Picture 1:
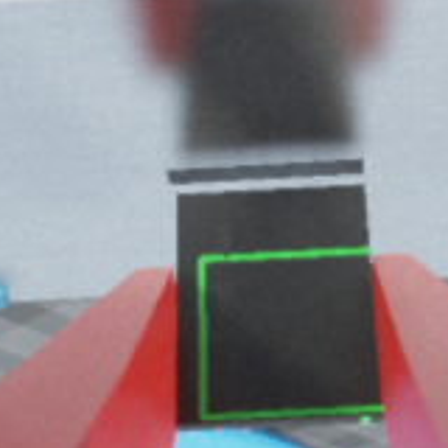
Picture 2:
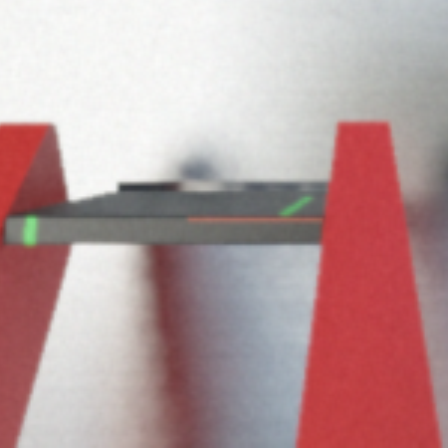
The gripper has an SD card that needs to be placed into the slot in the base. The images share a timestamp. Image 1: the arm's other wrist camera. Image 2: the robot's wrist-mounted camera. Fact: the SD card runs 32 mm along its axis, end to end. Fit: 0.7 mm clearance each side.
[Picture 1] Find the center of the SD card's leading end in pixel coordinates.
(271, 192)

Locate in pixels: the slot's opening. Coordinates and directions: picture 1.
(265, 172)

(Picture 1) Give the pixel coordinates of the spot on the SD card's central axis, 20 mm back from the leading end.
(276, 332)

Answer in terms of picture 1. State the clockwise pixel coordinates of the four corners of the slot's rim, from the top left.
(165, 169), (364, 158), (364, 174), (169, 185)

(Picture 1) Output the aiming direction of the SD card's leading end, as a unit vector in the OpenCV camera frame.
[-0.04, -0.89, 0.45]

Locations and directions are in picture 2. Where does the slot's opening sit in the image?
(240, 199)

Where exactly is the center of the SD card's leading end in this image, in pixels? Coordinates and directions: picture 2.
(229, 202)

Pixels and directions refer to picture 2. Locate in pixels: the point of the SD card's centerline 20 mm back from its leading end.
(193, 217)

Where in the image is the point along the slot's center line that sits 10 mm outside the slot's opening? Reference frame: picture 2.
(224, 206)

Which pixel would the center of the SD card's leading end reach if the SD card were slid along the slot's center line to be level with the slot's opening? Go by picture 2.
(234, 199)

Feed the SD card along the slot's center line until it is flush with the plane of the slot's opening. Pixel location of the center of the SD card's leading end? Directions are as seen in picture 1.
(270, 171)

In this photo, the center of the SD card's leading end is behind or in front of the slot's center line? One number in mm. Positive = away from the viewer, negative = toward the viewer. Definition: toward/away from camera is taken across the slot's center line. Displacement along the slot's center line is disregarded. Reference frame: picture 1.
0
